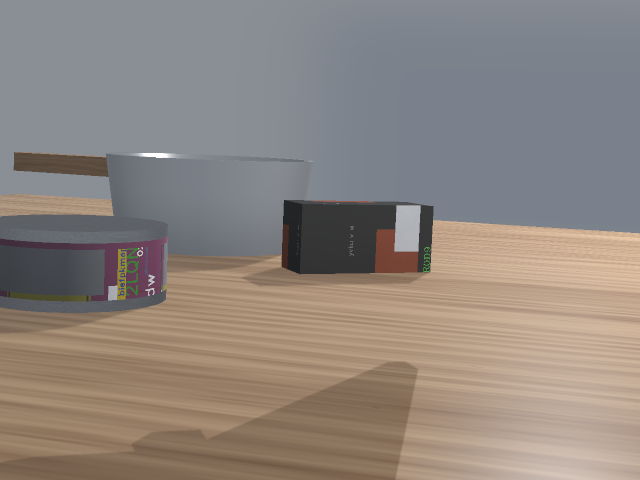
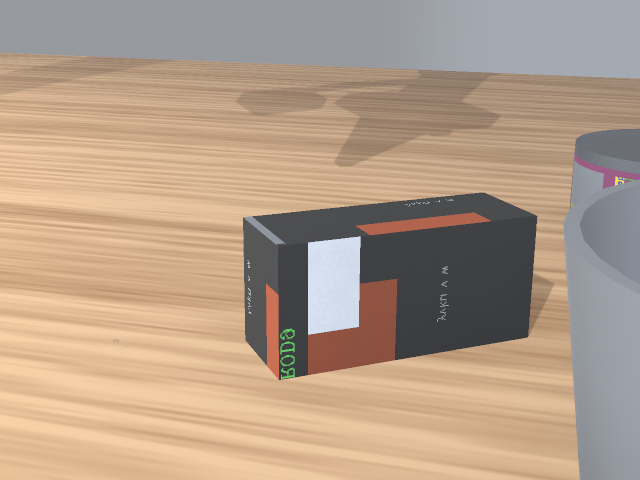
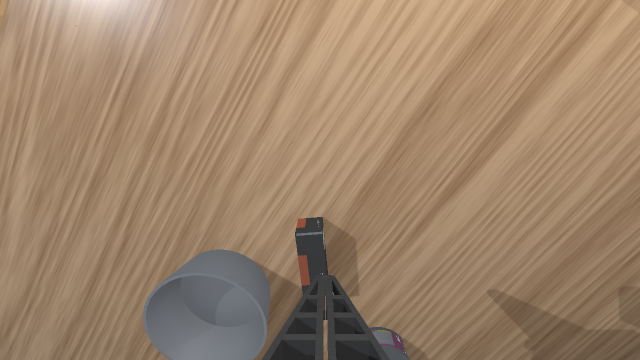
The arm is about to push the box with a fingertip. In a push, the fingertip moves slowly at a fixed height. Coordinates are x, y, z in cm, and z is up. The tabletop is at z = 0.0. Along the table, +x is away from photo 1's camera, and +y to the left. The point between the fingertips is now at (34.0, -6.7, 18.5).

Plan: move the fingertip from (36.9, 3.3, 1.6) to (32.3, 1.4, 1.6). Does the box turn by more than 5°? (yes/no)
yes
